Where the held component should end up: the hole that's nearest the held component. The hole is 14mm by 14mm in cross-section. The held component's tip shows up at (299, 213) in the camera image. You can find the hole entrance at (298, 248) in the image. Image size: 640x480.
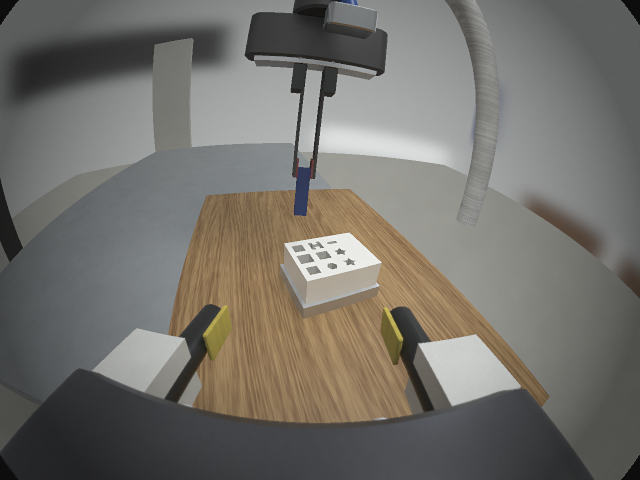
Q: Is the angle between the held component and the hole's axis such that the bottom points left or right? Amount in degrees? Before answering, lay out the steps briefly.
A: Bottom at (299, 213)
50 mm back along its center line: (303, 170)
If it were straight, that would be at (302, 171)
The difference has a component of 1.7 px right
At about 0.93 px/mm, that's 1.7 / 0.93 = 1.8 mm
Its upper end leans asin(1.8 / 50) = 2° that way, so its bottom points left
=> 2° left
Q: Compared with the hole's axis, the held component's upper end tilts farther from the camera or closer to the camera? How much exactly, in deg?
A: 8° farther
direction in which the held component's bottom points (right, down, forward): [-0.11, 0.92, 0.38]
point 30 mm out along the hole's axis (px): (299, 226)
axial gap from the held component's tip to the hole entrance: 44.3 mm
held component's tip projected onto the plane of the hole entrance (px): (298, 246)
